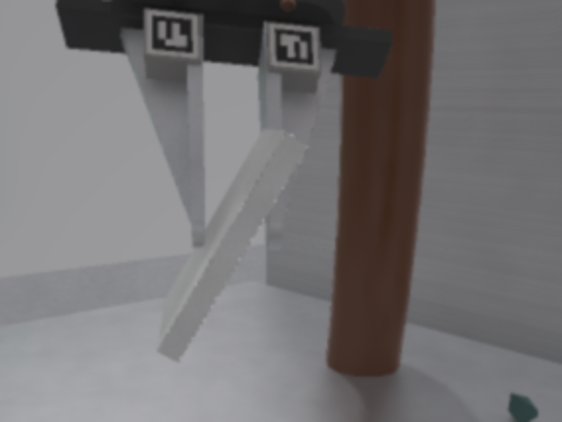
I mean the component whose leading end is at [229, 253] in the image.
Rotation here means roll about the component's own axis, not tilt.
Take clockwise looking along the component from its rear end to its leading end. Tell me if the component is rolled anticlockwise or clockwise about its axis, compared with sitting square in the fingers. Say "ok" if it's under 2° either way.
Anticlockwise
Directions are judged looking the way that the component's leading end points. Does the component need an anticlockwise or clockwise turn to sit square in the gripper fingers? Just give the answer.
Clockwise
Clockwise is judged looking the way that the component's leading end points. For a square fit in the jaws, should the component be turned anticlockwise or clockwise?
Clockwise
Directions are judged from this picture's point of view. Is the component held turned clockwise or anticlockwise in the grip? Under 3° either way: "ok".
Clockwise
